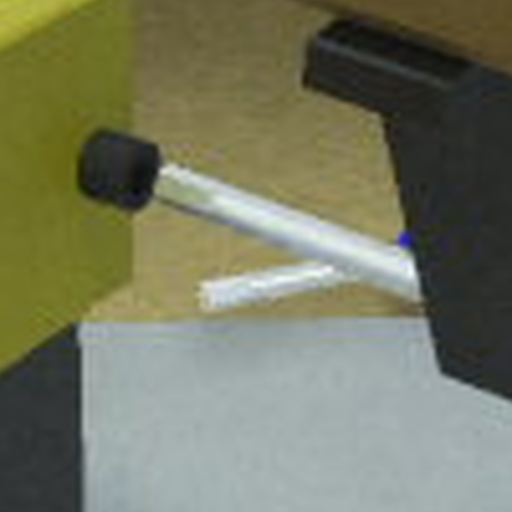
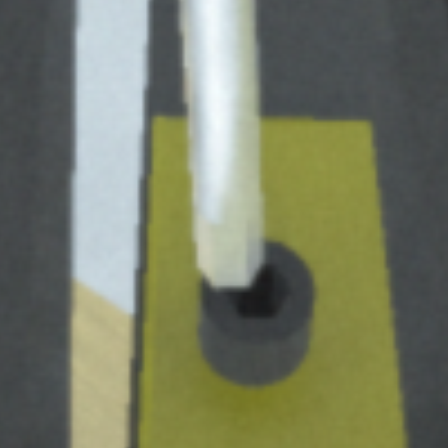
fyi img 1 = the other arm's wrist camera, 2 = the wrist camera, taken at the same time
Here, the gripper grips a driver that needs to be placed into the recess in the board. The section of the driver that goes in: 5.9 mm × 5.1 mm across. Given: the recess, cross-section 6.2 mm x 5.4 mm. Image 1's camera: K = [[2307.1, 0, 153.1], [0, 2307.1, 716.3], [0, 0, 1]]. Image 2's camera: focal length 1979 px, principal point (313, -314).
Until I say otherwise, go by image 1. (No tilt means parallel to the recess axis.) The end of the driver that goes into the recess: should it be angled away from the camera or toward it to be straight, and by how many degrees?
Away from the camera, 5.5°
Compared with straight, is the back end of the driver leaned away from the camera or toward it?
Away from the camera
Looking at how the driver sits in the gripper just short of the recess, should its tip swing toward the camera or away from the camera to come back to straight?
Its tip should swing 5.5° away from the camera.
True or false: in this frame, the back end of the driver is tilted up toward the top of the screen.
False
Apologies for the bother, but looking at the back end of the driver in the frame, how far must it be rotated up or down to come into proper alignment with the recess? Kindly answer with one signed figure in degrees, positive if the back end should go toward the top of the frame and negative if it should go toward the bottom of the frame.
+3.0°
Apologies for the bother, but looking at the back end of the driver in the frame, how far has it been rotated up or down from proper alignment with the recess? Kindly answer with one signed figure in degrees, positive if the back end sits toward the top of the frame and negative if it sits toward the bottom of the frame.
-3.0°
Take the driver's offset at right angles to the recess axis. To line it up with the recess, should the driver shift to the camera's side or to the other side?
the camera's side
